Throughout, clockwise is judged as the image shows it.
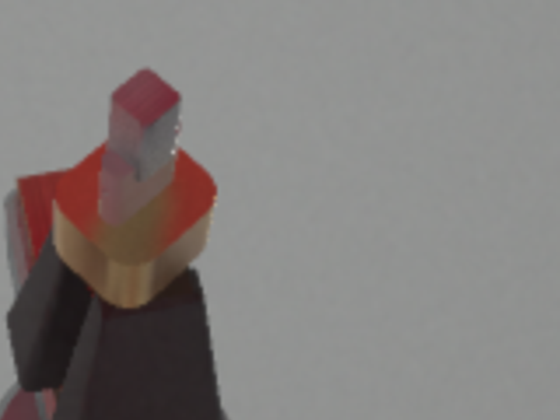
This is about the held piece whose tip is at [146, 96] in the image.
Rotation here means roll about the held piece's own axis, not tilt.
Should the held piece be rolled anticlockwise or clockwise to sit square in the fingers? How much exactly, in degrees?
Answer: clockwise, 32°
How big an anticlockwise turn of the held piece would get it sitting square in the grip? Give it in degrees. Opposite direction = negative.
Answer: -32
